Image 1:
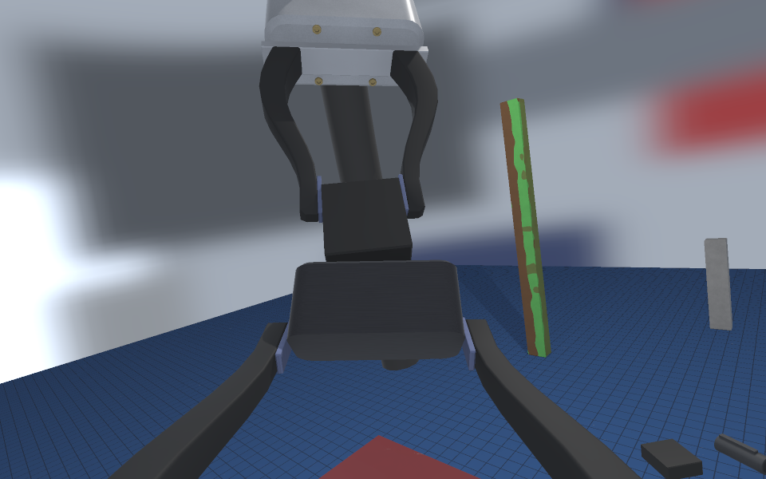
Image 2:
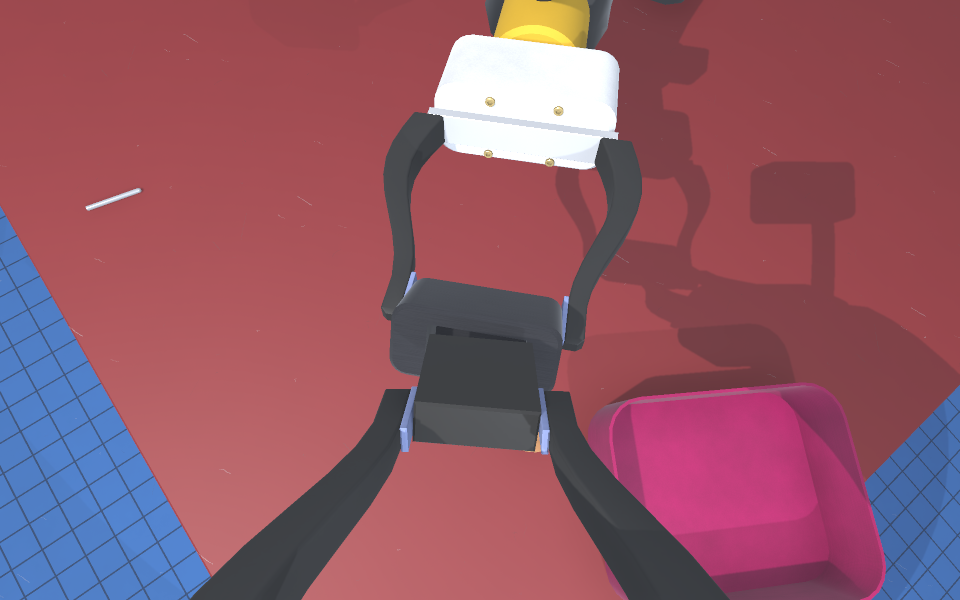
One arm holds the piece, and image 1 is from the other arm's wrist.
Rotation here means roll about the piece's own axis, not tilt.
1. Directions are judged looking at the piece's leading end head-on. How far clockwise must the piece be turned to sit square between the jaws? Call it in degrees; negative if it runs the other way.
5
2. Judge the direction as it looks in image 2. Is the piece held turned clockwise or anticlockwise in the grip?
Clockwise
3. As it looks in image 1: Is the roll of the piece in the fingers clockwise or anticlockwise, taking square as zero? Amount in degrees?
5° anticlockwise
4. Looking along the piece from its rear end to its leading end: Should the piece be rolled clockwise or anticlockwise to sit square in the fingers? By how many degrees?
5° anticlockwise
